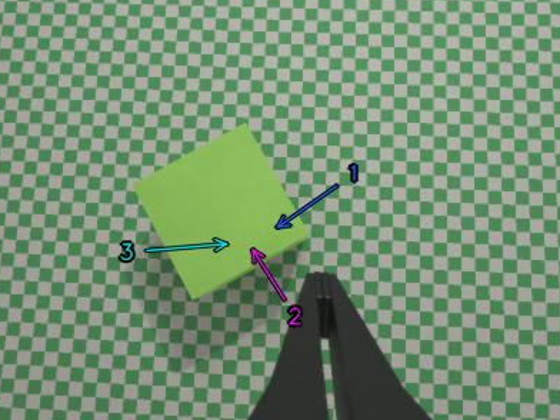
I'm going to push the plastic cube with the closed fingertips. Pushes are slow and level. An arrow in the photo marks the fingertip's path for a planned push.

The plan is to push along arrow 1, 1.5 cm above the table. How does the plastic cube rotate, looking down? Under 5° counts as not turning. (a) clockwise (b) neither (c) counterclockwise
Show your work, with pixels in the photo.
The push goes from (337, 185) to (277, 227).
In the photo, it goes mostly left.
The center of mass is at (228, 216). Projected to the push's height, it's at (232, 219).
The push's line passes below the center of mass.
Pushing left, below the center of mass, turns it clockwise.
Answer: a
